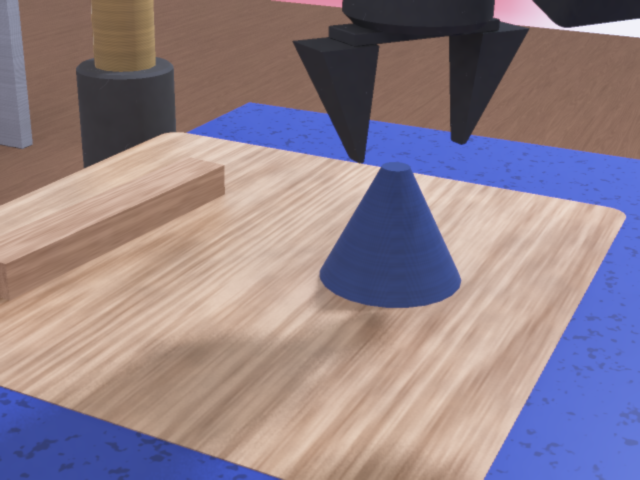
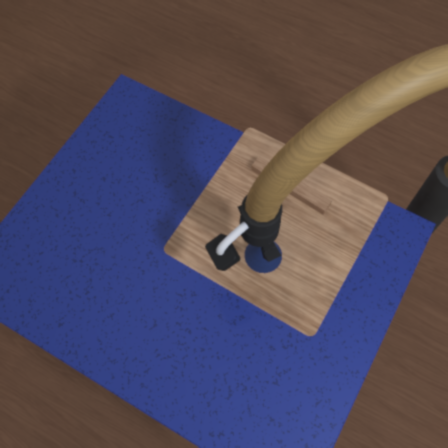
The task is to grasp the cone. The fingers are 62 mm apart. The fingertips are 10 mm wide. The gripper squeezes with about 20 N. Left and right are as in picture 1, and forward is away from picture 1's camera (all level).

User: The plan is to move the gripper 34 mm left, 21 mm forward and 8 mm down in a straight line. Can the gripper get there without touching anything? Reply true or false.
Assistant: true
